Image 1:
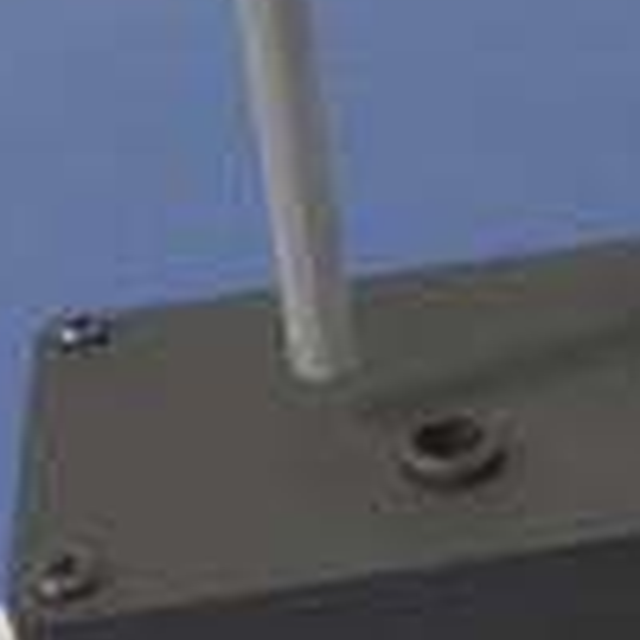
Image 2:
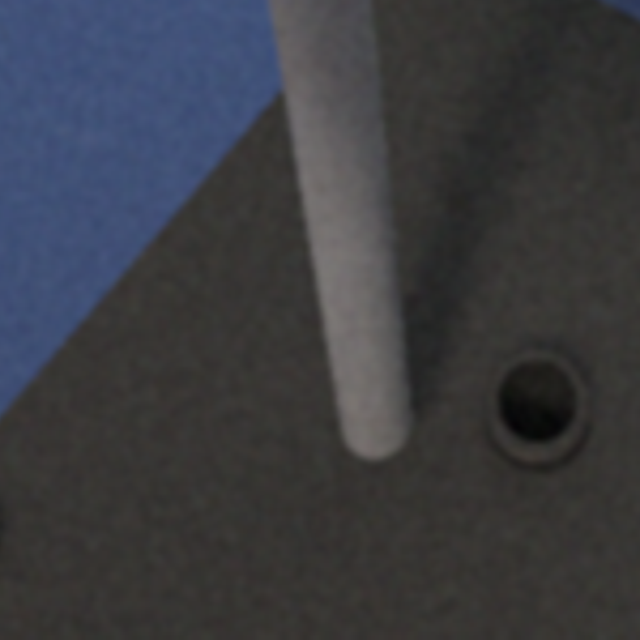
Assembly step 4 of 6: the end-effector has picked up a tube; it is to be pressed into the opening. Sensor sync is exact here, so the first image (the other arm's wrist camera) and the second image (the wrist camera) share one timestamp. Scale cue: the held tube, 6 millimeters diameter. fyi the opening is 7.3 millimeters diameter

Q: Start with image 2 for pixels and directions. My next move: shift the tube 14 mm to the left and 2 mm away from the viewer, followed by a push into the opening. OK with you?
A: No. That move goes the wrong way. Move the tube 14 mm to the right and 2 mm away from the viewer. Then push it straight in.
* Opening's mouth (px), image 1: (449, 437)
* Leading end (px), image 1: (324, 363)
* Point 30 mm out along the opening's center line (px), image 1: (417, 139)
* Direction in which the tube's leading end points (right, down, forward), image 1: [0.06, 0.81, 0.58]
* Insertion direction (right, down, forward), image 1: [0.07, 0.82, 0.56]
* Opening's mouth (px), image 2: (537, 400)
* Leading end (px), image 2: (376, 421)
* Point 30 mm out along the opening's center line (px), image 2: (535, 235)
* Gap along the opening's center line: 4 mm
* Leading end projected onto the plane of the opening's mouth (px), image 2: (380, 441)
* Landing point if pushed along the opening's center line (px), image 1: (330, 401)
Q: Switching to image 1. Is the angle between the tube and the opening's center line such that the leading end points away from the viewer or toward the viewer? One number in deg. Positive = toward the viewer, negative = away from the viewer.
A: -1.1
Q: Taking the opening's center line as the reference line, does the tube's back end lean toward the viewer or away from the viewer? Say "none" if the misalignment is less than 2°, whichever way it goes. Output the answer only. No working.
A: none
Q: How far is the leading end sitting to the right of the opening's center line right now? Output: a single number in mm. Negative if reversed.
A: -11
